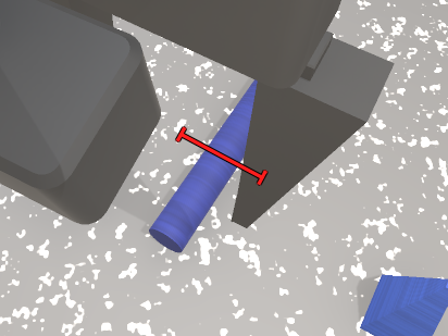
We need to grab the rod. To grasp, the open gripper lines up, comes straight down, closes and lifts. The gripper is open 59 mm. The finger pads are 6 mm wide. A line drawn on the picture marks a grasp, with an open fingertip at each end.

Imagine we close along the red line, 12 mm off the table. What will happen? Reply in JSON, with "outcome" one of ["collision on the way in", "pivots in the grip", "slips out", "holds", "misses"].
{"outcome": "holds"}
